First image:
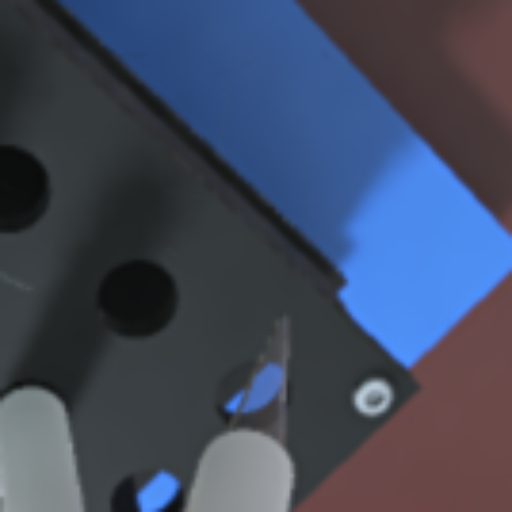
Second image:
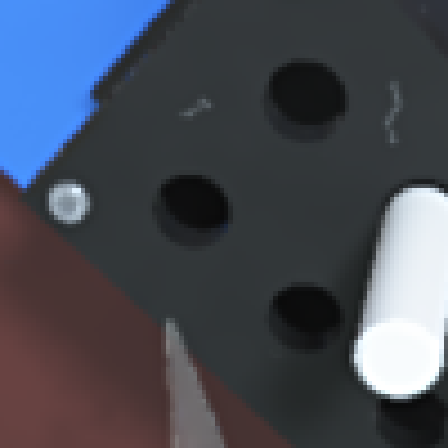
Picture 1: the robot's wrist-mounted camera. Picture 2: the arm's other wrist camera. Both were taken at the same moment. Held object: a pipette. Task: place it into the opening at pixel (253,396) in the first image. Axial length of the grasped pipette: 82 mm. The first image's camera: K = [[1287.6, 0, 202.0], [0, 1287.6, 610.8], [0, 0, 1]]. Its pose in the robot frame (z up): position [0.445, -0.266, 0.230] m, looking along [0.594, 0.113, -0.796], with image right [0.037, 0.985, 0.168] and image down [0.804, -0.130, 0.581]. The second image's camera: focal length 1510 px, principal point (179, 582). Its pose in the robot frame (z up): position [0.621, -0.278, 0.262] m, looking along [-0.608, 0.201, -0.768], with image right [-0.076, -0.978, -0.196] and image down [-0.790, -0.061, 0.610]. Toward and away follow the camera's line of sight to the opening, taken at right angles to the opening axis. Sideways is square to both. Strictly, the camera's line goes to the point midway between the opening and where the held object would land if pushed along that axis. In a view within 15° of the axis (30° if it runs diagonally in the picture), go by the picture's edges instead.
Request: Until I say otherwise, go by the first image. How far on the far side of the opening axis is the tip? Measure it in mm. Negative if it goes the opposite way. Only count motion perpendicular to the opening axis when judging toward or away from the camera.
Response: -12

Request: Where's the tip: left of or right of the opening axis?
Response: Right

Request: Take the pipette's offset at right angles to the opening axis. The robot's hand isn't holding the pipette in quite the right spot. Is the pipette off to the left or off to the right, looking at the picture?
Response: It's off to the right.

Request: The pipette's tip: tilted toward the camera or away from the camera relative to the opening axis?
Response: Away

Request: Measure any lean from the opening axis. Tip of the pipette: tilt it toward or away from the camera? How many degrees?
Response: Toward, 9°

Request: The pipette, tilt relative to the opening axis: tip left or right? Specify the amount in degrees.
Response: Right, 16°

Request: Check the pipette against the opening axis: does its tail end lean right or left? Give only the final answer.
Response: Left
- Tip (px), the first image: (283, 319)
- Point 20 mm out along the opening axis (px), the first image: (282, 463)
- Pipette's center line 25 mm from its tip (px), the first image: (263, 400)
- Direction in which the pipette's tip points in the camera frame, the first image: [0.14, -0.57, 0.81]
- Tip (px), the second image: (169, 324)
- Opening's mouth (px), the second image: (191, 211)
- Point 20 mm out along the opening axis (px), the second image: (163, 275)
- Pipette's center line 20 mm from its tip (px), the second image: (186, 396)
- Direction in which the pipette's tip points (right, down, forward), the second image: [-0.12, -0.62, 0.78]
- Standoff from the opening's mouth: 7 mm
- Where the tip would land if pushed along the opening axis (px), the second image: (178, 302)
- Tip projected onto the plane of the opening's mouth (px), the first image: (273, 300)
